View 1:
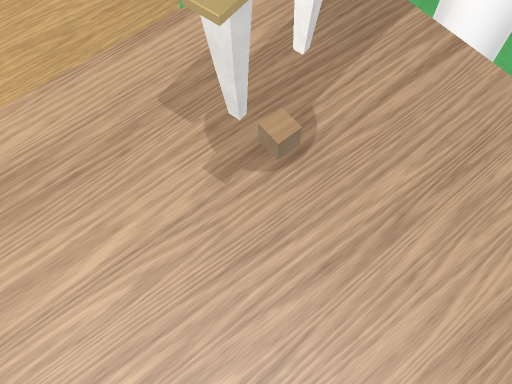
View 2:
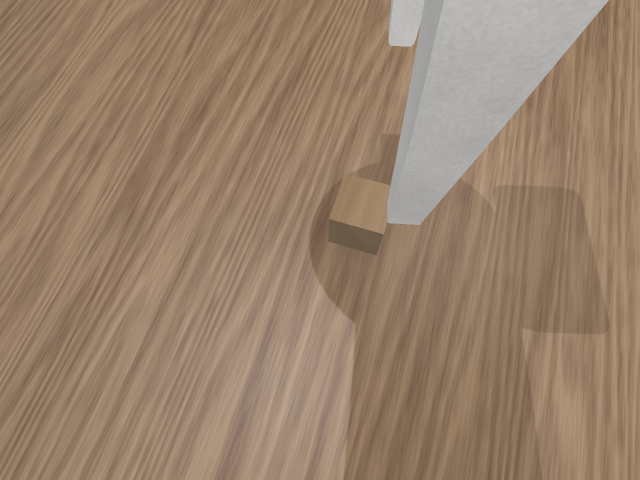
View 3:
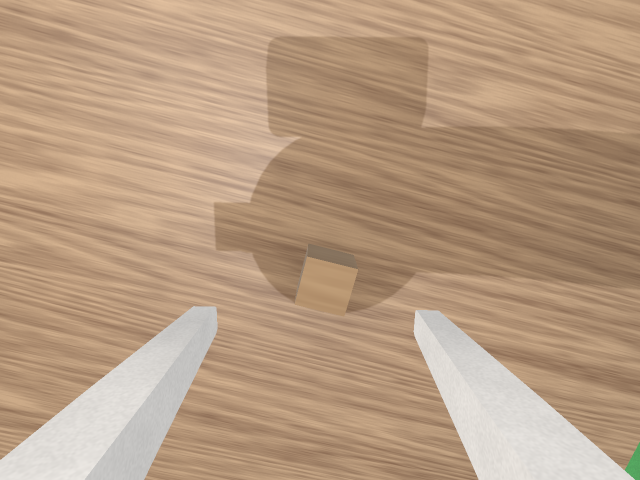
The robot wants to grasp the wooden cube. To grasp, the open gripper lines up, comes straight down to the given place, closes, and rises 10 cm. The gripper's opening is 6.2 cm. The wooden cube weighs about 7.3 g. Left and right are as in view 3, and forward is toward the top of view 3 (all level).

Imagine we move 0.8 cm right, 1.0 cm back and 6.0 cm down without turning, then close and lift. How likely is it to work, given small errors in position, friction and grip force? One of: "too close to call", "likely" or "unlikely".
likely

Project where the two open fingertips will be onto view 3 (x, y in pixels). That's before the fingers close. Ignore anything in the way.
(268, 283) and (400, 285)

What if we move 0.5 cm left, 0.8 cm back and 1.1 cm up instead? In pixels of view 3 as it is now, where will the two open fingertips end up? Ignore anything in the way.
(192, 358) and (405, 362)

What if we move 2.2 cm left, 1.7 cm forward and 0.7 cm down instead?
(150, 259) and (344, 262)

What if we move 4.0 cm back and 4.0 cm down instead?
(245, 363) and (387, 365)
